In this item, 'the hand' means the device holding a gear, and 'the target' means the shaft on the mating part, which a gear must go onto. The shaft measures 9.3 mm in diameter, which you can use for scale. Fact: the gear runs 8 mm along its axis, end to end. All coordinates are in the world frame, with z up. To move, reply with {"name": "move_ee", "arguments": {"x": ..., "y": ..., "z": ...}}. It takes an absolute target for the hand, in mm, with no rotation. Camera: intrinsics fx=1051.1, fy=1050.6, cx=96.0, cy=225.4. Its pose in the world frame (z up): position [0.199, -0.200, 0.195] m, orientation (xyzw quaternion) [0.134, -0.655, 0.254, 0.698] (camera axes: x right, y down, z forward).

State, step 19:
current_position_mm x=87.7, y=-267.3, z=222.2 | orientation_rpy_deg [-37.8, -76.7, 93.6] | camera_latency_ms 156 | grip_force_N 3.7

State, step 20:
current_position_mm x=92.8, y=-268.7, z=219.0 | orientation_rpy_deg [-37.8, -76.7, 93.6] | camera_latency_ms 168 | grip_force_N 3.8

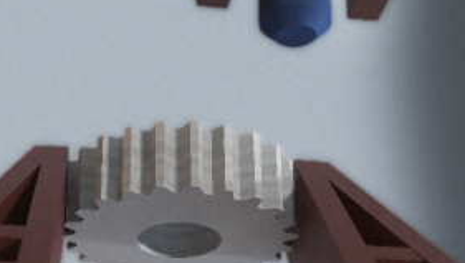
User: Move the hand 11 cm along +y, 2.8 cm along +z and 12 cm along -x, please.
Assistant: {"name": "move_ee", "arguments": {"x": -27.2, "y": -158.7, "z": 247.0}}
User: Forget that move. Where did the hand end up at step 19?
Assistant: x=87.7, y=-267.3, z=222.2
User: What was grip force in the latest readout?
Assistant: 3.8 N
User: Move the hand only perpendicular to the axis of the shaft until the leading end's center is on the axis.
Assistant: {"name": "move_ee", "arguments": {"x": 94.7, "y": -265.2, "z": 232.4}}
